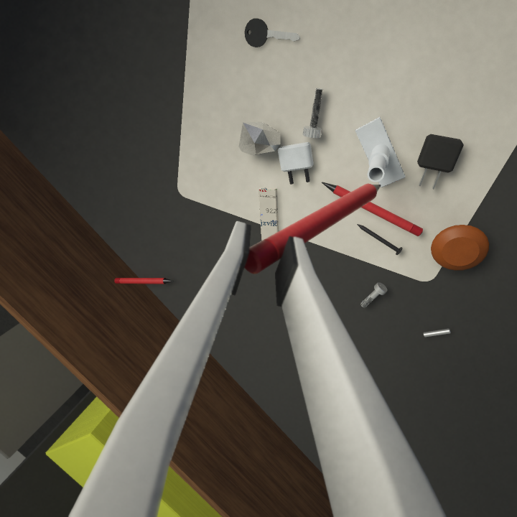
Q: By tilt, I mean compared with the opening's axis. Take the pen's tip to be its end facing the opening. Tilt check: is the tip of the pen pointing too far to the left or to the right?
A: right
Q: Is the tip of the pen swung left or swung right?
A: It's swung right.
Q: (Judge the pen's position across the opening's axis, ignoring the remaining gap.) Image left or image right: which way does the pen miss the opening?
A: Image right
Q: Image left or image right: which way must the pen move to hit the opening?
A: Image left
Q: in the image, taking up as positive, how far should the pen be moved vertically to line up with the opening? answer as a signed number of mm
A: -14.6 mm
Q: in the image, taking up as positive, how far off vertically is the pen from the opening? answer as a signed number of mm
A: +14.6 mm
